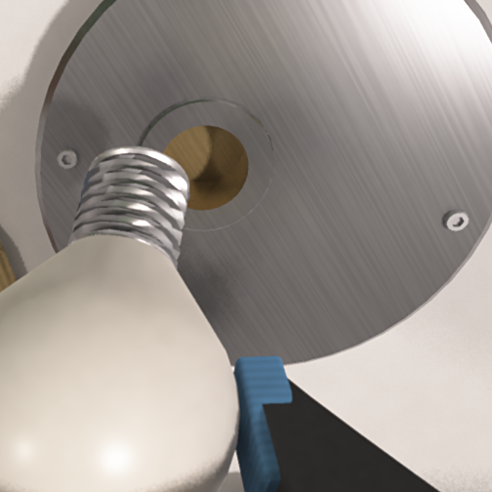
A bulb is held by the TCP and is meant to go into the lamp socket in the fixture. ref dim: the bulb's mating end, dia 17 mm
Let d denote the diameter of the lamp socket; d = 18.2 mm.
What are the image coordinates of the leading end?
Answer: (138, 180)
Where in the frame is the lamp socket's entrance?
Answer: (203, 169)
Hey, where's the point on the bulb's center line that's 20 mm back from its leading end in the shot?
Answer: (115, 286)
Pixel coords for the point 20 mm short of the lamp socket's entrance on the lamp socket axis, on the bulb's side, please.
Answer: (201, 206)
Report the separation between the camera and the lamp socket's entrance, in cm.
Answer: 14.0 cm
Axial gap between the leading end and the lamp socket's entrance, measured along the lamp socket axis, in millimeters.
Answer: 33 mm
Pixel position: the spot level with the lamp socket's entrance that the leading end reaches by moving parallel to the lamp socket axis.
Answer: (154, 122)
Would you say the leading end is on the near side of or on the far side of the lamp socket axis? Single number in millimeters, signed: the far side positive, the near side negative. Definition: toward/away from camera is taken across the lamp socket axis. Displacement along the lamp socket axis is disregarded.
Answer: -9
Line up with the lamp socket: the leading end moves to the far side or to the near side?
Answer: far side
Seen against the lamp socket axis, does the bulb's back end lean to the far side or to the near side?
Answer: far side
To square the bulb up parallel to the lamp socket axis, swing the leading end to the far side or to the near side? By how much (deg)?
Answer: far side, 29 degrees
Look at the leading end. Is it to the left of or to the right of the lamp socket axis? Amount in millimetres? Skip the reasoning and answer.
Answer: left, 11 mm
